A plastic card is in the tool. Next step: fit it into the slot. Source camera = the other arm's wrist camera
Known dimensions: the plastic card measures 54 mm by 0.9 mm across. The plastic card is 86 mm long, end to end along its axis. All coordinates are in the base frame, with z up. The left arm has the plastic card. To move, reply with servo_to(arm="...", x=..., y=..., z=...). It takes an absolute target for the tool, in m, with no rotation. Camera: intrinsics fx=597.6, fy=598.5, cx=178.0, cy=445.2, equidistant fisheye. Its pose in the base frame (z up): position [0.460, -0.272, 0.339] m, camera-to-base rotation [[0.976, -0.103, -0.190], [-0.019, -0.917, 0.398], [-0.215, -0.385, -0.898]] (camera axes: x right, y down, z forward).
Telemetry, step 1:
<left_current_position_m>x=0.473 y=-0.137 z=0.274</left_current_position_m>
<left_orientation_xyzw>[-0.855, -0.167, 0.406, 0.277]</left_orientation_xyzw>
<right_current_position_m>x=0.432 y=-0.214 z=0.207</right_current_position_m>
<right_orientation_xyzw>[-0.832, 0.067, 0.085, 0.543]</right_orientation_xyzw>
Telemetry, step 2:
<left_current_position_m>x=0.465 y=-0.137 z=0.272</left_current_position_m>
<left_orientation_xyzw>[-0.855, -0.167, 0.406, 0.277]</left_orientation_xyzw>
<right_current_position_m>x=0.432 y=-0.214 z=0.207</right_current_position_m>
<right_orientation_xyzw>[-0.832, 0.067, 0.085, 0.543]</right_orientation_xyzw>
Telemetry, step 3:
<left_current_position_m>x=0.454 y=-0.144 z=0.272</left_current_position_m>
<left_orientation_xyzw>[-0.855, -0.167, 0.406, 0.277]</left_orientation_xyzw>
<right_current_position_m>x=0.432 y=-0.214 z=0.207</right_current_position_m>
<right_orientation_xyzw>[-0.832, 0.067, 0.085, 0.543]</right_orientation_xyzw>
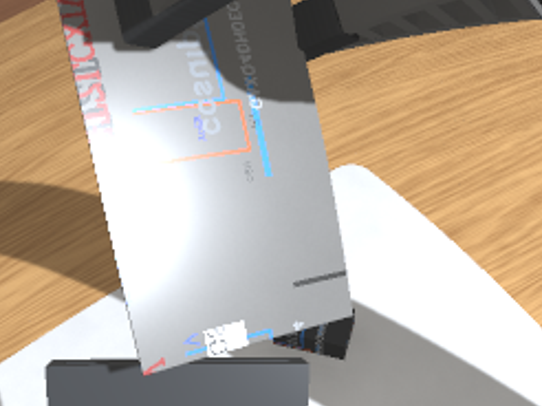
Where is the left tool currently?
x=0.454 y=-0.144 z=0.272
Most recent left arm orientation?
[-0.855, -0.167, 0.406, 0.277]
